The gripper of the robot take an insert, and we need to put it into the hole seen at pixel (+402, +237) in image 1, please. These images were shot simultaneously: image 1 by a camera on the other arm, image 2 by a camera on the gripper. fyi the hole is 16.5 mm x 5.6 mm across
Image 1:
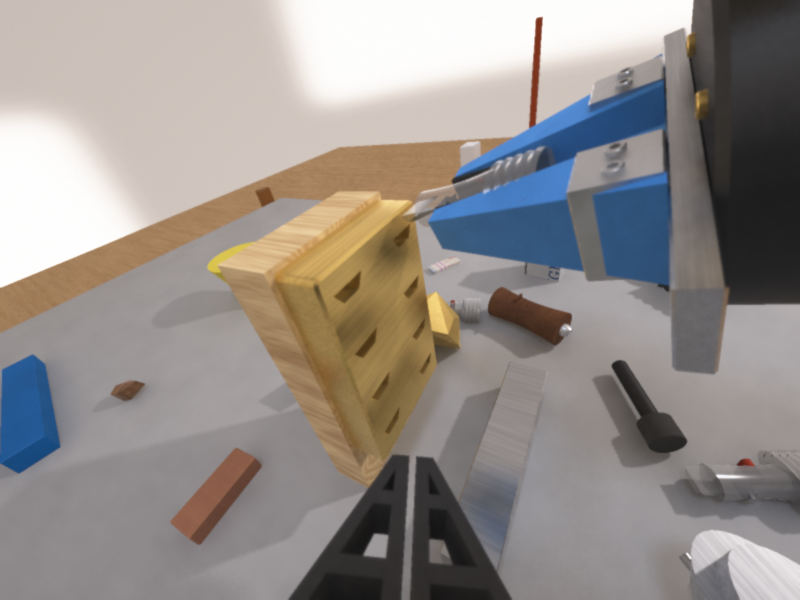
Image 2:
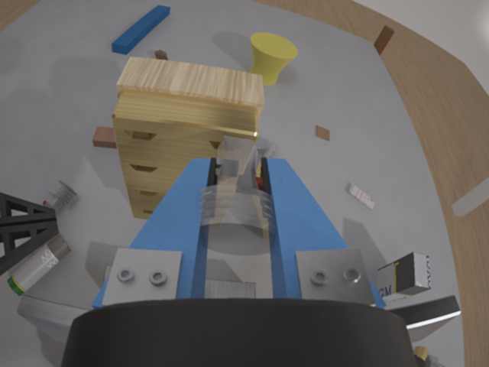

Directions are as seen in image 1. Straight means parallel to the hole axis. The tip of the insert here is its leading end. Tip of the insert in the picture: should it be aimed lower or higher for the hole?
higher
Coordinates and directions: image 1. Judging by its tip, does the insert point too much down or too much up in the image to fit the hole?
down
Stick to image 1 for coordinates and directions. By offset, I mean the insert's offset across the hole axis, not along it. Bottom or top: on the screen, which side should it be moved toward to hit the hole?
bottom
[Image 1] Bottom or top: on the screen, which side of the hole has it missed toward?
top
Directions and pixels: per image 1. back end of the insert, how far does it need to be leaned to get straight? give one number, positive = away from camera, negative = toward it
+11°
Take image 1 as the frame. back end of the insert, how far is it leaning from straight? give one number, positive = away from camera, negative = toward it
-11°
